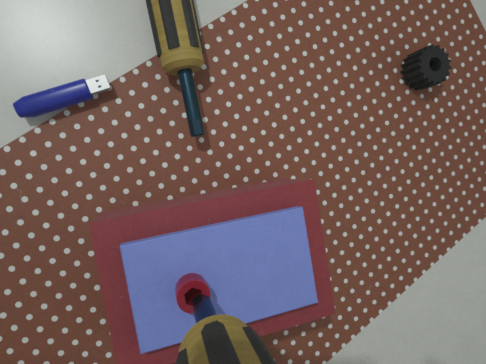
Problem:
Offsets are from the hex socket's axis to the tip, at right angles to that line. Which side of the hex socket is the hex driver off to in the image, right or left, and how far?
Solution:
Right, 2.3 mm

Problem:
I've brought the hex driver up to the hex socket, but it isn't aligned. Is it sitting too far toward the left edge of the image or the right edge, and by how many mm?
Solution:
The right edge, 2.3 mm

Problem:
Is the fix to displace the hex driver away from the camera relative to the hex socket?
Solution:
No
